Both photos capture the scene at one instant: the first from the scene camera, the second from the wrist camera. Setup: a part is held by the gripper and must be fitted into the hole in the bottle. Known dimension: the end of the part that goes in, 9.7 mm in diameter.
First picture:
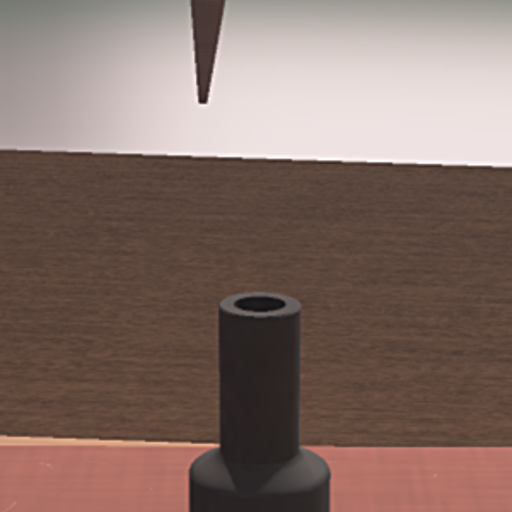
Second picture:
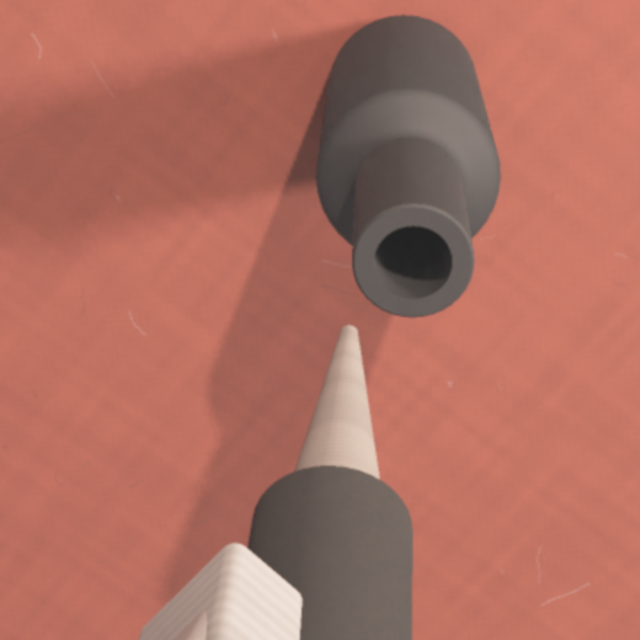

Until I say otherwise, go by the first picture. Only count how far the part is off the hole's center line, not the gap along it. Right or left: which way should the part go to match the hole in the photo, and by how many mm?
Right, 11.6 mm

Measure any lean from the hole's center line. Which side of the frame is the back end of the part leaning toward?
Right

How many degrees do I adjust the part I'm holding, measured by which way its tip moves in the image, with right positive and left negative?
3.5°

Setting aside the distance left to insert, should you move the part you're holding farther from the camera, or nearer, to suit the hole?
Nearer

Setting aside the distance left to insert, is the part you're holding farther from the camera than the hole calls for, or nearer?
Farther

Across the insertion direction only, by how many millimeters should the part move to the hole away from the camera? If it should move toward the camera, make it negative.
-1.8 mm

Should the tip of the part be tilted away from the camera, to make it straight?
No

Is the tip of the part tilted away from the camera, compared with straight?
Yes

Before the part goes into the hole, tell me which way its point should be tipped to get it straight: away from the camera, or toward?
Toward
